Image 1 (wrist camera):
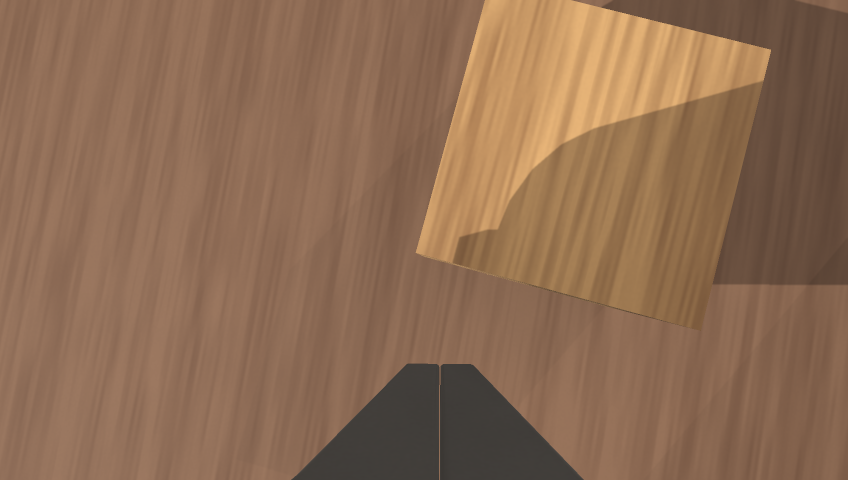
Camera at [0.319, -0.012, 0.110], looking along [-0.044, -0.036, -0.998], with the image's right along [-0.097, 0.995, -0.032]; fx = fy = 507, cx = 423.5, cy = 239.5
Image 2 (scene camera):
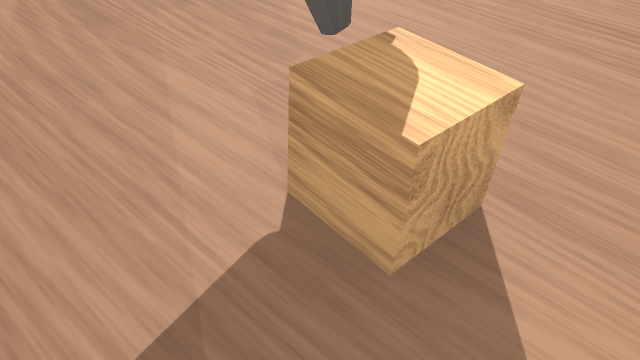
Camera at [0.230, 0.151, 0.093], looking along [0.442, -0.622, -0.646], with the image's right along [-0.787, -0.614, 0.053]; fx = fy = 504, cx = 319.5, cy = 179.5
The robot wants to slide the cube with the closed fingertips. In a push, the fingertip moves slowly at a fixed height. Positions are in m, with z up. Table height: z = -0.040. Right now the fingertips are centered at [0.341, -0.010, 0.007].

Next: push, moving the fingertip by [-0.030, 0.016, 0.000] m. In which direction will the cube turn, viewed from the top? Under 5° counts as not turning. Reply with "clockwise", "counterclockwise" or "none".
none
